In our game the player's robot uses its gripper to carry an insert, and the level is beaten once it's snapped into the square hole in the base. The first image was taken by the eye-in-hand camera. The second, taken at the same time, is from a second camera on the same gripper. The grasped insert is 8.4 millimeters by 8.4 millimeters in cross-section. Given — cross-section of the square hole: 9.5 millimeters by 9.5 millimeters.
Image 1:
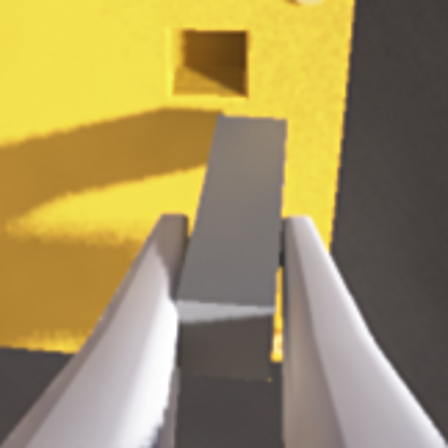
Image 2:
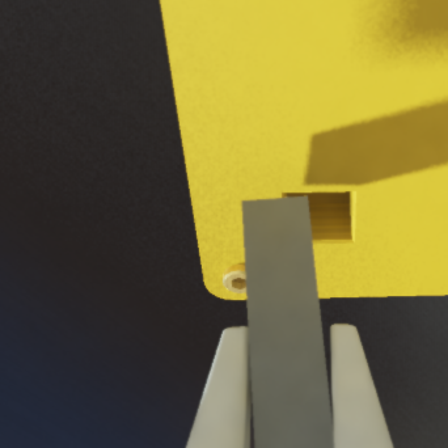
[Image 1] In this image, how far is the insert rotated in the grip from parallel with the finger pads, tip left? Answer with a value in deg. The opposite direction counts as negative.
-3.9
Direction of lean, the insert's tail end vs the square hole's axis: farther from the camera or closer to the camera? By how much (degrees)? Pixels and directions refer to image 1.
closer, 6.9°
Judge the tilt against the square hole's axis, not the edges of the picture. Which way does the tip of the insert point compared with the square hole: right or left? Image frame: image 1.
Right
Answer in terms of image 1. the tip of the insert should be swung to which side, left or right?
left
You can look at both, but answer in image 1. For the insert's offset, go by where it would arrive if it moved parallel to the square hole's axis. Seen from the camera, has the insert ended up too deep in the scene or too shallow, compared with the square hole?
Too deep
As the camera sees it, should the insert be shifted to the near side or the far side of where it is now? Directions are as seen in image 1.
the near side
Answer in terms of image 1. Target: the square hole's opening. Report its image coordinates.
(208, 65)
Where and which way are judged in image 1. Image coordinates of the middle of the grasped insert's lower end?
(252, 146)
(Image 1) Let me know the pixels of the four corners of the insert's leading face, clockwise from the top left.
(218, 113), (288, 117), (284, 178), (217, 174)
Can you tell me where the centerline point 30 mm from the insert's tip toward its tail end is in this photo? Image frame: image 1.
(230, 298)
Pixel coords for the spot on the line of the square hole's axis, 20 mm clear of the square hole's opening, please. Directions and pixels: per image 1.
(199, 159)
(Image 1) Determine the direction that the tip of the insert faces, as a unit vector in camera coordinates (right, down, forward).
[0.09, -0.34, 0.93]
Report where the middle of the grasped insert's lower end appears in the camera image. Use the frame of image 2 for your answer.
(275, 217)
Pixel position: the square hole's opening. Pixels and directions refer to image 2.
(319, 218)
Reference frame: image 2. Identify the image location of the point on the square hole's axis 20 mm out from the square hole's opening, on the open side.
(322, 329)
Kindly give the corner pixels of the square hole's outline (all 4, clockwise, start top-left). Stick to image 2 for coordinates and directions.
(284, 194), (353, 193), (352, 241), (286, 242)
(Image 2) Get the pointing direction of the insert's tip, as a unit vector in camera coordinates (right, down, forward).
[-0.10, -0.82, 0.57]
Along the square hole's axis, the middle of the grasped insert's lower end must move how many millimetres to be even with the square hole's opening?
7 mm
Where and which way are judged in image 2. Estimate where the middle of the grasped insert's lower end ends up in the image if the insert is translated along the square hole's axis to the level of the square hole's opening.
(276, 181)
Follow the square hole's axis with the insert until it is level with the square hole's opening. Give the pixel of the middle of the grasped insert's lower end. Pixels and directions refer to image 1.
(252, 115)
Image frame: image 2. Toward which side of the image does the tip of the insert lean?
Left
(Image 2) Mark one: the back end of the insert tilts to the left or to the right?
right
